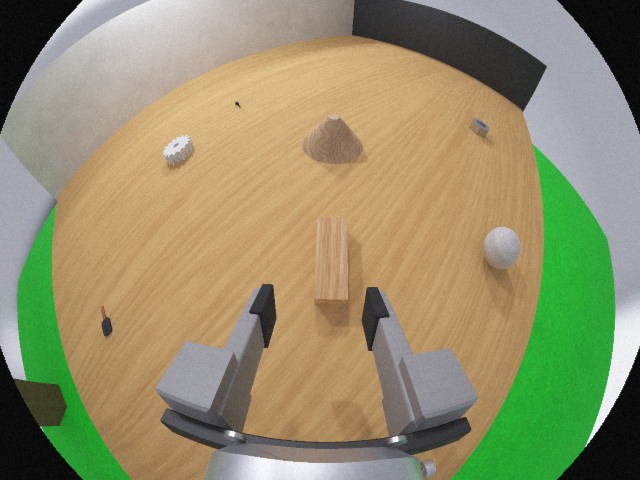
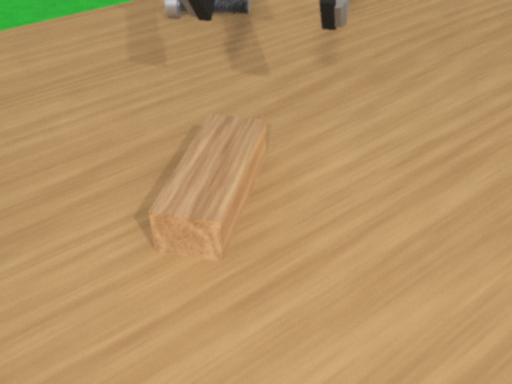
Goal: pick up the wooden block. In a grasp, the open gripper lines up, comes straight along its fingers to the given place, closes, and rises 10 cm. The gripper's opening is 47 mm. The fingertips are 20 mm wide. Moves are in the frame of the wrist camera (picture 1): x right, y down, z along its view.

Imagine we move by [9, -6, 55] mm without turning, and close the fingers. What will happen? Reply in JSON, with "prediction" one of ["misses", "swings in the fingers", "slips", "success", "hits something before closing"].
{"prediction": "success"}
